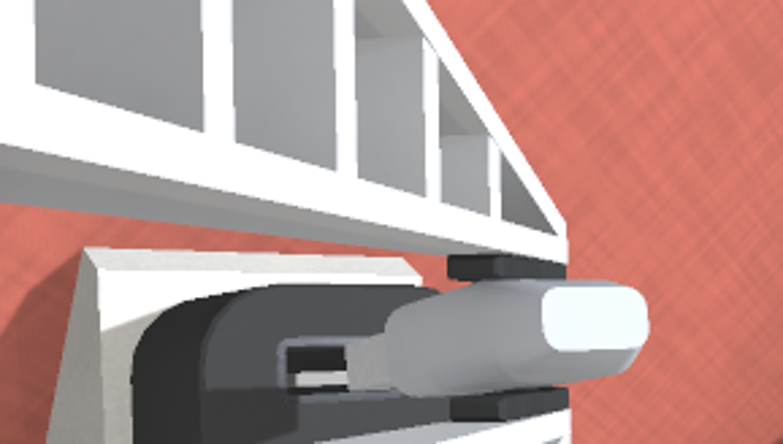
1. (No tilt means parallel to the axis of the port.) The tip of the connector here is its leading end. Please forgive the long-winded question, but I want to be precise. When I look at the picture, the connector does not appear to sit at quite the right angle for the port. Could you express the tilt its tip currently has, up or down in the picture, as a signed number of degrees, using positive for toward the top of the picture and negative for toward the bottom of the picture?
-4.3°
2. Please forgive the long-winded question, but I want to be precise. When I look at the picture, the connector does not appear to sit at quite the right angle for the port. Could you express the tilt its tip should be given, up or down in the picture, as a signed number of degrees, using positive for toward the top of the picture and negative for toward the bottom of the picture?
+4.3°
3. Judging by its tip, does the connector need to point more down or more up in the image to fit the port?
up
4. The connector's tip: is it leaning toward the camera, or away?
away
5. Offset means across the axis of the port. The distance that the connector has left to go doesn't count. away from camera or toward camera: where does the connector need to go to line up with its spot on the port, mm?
away from camera, 1 mm
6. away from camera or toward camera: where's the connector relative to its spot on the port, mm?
toward camera, 1 mm
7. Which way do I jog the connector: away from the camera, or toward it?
away
